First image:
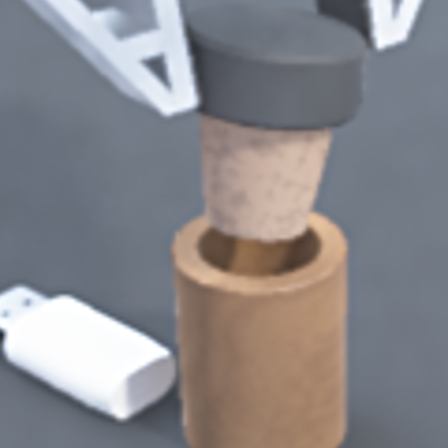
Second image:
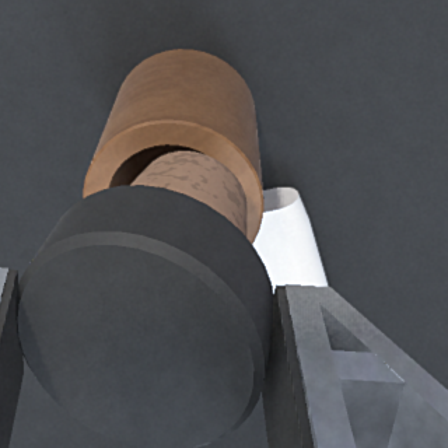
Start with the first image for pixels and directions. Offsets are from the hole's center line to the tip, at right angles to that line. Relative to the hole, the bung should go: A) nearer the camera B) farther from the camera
B
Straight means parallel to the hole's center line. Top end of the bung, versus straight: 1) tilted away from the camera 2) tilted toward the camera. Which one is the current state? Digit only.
1
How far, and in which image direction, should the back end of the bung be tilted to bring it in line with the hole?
7° to the left
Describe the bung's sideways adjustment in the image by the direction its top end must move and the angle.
Left, 7°
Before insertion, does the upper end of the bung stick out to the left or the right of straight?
right
